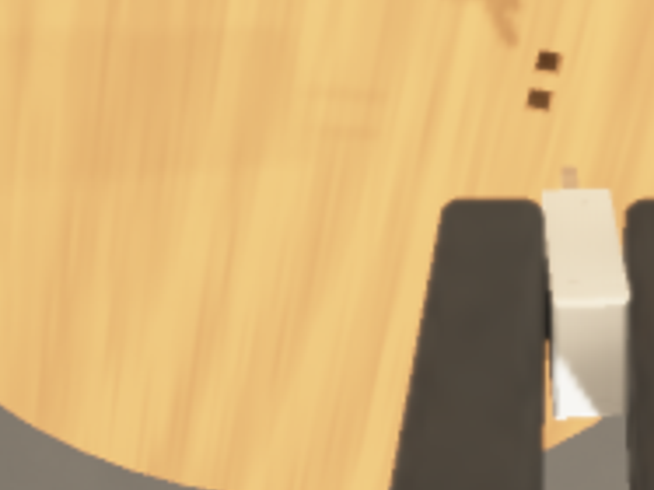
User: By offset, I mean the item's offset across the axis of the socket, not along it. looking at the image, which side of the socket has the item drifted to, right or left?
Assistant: right

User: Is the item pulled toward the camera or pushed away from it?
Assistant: pushed

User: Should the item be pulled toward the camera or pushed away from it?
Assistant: pulled

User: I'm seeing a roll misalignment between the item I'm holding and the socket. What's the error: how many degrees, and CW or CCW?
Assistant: 12° CCW

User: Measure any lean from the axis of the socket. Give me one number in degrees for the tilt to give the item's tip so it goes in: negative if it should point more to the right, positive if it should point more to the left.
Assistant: -3°

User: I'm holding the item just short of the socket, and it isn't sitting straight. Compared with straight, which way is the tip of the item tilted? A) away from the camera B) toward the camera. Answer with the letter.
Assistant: A
